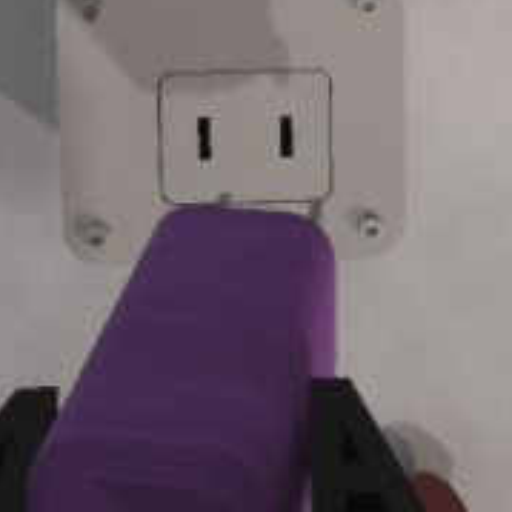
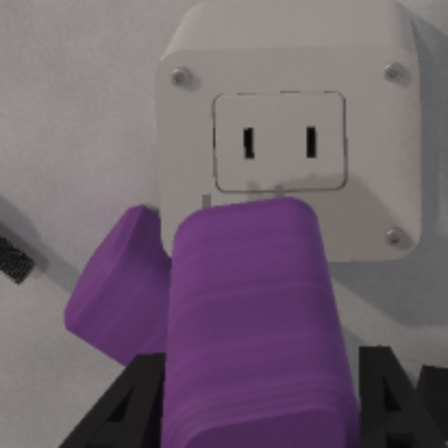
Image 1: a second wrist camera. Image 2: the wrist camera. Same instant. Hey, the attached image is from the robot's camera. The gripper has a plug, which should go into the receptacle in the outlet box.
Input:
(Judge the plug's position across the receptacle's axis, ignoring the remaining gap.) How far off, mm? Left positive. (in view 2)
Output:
5 mm
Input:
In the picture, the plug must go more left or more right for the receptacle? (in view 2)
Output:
More right
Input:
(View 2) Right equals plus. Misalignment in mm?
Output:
-5 mm
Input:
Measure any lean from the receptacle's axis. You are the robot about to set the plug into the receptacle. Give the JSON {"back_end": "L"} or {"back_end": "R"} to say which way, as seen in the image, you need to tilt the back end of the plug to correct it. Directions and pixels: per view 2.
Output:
{"back_end": "L"}
